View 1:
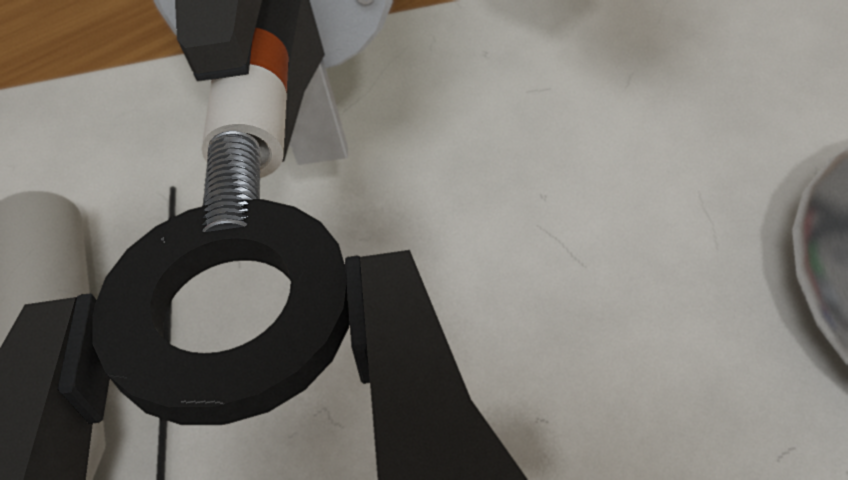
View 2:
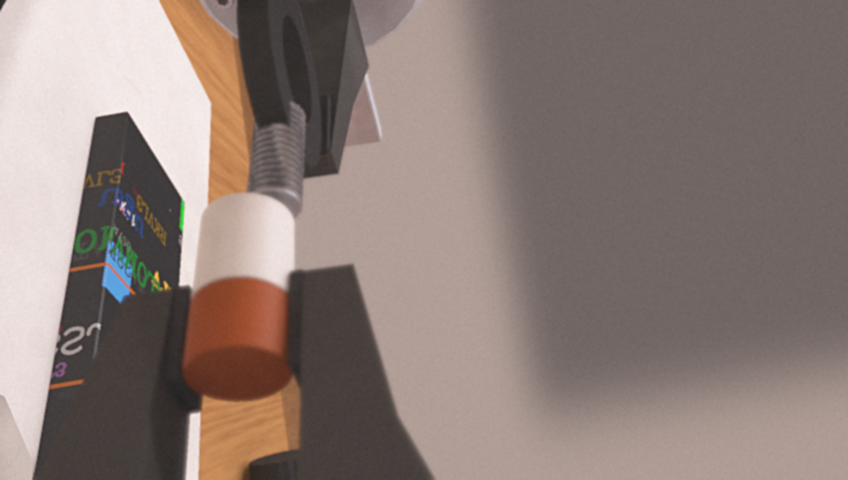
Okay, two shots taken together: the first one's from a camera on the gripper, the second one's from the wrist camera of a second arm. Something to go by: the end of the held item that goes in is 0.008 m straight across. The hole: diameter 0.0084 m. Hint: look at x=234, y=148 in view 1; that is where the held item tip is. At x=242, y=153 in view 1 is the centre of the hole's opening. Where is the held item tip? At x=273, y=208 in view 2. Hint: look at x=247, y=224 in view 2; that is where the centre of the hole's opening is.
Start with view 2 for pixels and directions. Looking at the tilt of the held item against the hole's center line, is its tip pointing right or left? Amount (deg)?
Left, 1.5°
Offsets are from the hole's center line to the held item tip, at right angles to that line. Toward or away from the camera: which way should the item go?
Away from the camera
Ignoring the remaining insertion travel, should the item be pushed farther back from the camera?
Yes.
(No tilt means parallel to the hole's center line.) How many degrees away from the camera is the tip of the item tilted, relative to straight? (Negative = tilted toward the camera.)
3.6°
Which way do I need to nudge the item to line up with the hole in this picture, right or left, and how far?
Left, 3.4 mm
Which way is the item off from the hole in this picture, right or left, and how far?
Right, 3.4 mm
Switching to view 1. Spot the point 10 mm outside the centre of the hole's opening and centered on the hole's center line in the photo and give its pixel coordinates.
x=238, y=201
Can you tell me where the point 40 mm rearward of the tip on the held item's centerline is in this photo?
x=221, y=378
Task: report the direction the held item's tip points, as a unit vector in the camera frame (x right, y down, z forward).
[-0.12, -0.76, 0.64]
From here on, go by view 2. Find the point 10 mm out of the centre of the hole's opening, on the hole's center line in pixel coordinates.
x=251, y=174
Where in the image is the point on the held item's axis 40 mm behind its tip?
x=286, y=30
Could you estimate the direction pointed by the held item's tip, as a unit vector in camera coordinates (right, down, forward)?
[0.07, 0.79, -0.61]
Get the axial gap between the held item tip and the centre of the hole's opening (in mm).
2.5 mm
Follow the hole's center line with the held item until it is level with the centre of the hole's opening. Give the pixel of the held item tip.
x=273, y=221
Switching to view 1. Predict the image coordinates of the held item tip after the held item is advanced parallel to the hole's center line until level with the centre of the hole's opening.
x=235, y=137
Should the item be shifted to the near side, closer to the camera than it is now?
No
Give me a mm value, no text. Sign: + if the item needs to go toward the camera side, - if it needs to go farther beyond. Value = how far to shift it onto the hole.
-3.3
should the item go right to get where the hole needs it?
yes
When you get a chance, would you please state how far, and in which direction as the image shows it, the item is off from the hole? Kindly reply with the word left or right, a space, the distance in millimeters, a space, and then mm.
left 1.3 mm
